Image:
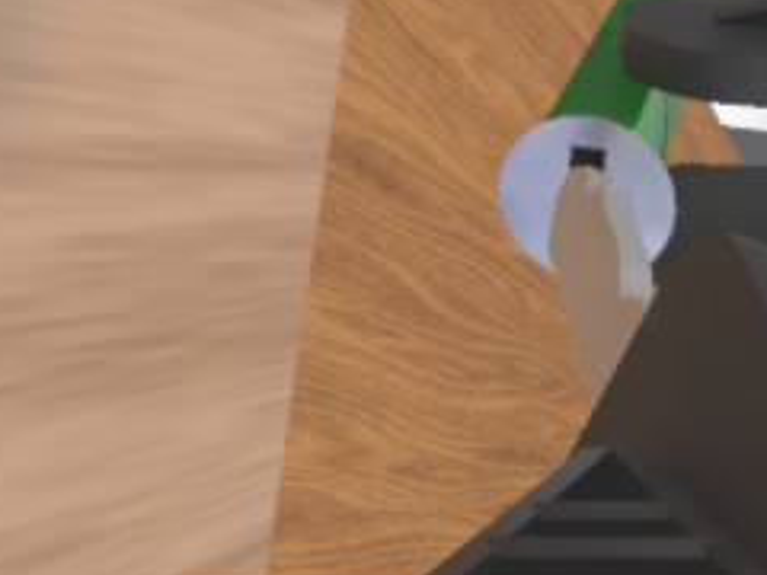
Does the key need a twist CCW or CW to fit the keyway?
It needs a 21° twist CCW.
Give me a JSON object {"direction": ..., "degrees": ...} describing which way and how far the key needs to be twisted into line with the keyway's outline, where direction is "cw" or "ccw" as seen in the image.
{"direction": "ccw", "degrees": 21}
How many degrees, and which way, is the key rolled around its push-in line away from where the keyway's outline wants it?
21° clockwise.
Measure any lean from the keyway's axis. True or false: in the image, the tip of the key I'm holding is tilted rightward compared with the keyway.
False
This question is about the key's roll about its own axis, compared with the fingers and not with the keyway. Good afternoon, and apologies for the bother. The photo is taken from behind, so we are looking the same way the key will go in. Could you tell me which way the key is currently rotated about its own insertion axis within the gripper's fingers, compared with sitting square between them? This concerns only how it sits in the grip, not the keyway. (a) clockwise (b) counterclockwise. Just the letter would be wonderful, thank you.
a
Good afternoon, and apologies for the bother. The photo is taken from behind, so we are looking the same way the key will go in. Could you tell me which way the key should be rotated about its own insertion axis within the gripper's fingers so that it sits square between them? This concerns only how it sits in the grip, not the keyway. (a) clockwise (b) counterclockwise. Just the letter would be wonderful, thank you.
b
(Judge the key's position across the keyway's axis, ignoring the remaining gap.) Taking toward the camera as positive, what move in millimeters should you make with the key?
-3.7 mm
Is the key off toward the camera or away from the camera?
toward the camera
